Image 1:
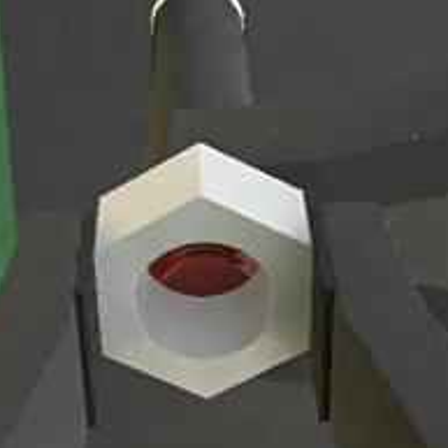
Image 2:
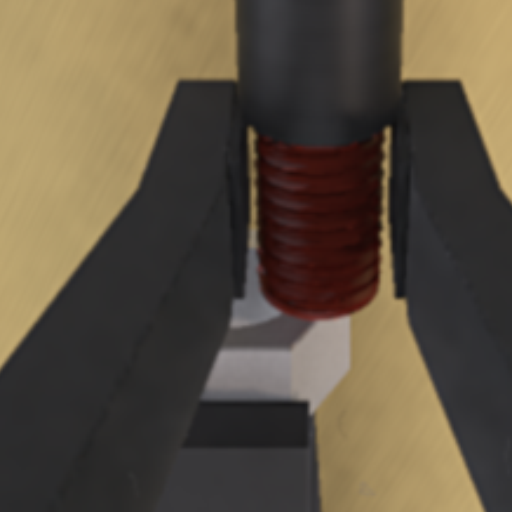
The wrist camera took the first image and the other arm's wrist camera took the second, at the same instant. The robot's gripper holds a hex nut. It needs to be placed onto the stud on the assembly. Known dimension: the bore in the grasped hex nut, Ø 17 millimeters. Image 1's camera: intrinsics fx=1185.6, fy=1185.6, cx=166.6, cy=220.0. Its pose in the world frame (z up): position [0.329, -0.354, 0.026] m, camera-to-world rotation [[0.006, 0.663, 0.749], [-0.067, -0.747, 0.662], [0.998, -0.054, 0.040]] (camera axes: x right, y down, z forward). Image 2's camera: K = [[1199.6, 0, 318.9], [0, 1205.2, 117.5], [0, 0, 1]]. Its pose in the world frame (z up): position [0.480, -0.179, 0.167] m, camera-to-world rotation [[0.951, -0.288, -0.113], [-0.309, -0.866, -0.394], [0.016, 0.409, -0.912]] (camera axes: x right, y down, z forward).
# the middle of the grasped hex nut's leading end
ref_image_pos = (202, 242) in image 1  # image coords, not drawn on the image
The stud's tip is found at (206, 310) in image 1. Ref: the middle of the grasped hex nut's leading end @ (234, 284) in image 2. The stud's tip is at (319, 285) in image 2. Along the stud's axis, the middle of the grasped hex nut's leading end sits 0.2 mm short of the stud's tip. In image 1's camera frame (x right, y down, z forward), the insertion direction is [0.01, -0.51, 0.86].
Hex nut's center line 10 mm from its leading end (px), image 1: (203, 285)
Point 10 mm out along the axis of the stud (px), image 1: (208, 355)
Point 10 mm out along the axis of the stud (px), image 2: (319, 347)
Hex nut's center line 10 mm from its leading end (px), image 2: (237, 347)
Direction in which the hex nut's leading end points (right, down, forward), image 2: [0.00, -0.88, -0.47]
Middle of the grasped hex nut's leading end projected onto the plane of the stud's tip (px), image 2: (234, 283)
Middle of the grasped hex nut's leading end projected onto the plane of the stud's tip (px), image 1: (202, 242)
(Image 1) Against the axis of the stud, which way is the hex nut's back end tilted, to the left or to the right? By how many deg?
0 deg
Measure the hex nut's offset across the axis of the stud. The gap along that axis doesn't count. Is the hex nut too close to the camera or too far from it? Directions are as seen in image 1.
Too close
